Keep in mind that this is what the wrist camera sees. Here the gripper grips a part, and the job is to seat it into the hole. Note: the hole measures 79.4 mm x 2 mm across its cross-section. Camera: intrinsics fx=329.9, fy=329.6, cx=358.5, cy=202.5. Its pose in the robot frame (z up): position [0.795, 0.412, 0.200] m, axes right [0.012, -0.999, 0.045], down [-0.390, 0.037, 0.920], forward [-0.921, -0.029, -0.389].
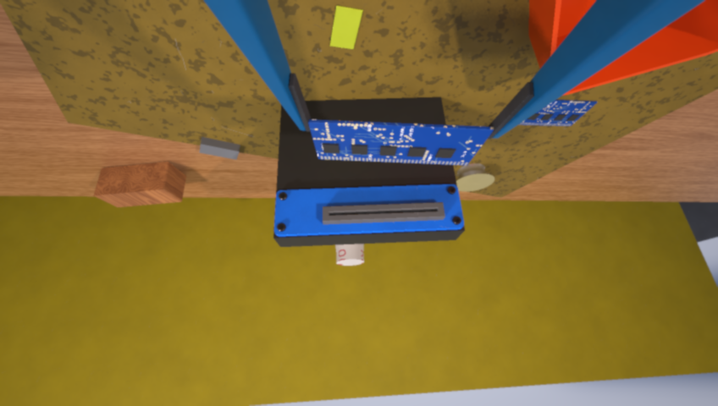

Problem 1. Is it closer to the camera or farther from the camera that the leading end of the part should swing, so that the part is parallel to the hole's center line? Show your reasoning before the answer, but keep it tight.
If it were straight, the part would be seen about 31° from end-on
It's seen about 25° from end-on
Its rear end leans 31 - 25 = 6° closer to the camera, so its leading end points farther from the camera
Answer: Closer

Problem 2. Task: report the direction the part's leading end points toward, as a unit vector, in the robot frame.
[-1.00, -0.02, -0.10]

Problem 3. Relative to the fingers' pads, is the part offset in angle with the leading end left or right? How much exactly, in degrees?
0°

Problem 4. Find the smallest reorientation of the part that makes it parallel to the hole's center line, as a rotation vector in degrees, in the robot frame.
[0, 6, -1]

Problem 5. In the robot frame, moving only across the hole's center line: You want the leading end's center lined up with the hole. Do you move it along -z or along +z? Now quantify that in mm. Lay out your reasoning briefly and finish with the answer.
Move right ≈ 1.2 mm, along [0.00, -0.96, 0.27]
Move farther from the camera ≈ -1.1 mm, along [0.00, -0.27, -0.96]
z: 1.2 × 0.27 + -1.1 × -0.96 = 1.4 mm
Answer: 1.4 mm +z

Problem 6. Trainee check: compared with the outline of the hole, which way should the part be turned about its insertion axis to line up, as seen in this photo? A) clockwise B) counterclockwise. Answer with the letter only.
B

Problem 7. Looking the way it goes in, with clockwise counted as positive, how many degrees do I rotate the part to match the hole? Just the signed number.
-5

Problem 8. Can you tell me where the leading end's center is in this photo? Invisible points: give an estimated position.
(392, 161)

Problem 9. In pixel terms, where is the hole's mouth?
(383, 211)

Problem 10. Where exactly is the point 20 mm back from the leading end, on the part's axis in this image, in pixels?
(396, 143)

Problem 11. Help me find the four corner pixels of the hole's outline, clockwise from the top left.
(331, 212), (435, 208), (435, 210), (331, 214)

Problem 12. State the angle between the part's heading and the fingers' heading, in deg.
6

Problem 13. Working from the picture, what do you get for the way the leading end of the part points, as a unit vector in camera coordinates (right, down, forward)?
[0.00, 0.30, 0.95]

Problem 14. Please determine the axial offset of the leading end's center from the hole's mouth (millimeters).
70.3

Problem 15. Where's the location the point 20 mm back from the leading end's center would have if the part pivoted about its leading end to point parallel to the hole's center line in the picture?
(396, 139)

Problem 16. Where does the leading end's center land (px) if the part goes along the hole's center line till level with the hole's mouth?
(382, 209)

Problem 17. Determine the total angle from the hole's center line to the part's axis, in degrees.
6
